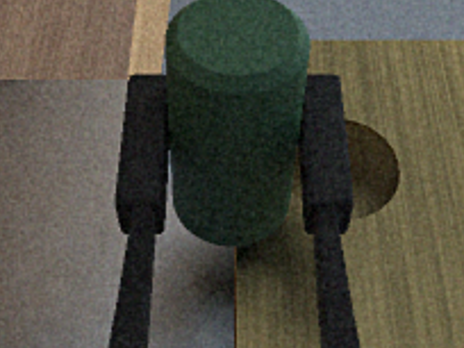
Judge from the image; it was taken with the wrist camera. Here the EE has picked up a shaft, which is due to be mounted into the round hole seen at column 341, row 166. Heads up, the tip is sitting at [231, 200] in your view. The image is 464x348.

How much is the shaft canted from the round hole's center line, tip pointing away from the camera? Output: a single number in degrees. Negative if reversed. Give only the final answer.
-5
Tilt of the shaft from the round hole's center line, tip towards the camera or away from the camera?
towards
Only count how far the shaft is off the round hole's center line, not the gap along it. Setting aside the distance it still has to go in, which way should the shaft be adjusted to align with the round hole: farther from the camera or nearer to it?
Farther
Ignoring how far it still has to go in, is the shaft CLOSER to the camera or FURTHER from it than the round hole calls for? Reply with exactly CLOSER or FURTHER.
CLOSER
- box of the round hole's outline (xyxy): [282, 119, 399, 219]
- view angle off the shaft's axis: 34°
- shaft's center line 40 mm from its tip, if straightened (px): [230, 75]
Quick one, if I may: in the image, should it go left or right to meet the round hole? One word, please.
right
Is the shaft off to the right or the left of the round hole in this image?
The left
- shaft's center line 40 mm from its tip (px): [236, 60]
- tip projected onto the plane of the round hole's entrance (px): [231, 205]
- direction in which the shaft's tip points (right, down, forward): [-0.03, 0.72, 0.70]
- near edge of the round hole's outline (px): [338, 219]
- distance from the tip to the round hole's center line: 25 mm
